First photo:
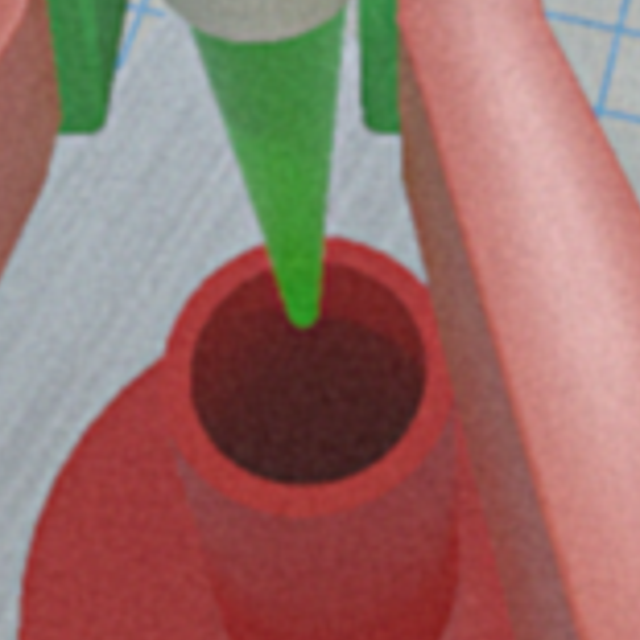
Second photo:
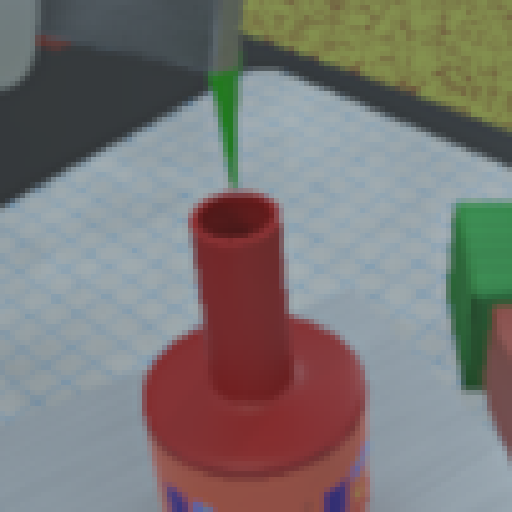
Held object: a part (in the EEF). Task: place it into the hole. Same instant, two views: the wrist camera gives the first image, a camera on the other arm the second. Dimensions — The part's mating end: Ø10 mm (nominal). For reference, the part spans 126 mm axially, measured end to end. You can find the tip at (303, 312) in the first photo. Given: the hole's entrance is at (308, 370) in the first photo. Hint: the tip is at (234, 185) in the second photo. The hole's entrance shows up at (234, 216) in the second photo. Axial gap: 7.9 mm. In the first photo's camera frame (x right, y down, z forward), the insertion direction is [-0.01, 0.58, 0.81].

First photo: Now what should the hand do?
It's lined up and straight, so slide it straight in.
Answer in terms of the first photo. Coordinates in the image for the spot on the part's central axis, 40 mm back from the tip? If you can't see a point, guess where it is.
(270, 36)
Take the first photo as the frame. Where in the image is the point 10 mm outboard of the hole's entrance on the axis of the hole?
(300, 316)
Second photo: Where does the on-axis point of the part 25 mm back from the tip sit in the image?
(225, 90)
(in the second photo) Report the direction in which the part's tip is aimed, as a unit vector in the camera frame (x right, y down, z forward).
[0.05, 0.80, 0.59]
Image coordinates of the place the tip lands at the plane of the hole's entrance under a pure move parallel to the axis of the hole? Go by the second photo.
(237, 213)
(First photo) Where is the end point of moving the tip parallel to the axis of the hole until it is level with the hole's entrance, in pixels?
(309, 355)
